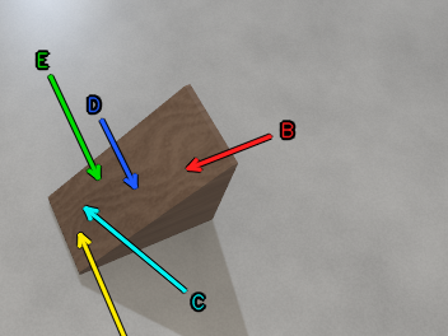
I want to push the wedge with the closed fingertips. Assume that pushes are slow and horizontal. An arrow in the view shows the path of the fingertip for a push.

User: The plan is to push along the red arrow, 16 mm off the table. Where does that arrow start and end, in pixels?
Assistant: From [269, 136] to [188, 168]

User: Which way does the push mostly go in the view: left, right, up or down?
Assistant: left

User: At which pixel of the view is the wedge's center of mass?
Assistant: [151, 184]

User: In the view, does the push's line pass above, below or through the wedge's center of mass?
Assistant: Through it

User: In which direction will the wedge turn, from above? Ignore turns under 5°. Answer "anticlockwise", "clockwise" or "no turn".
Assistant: no turn
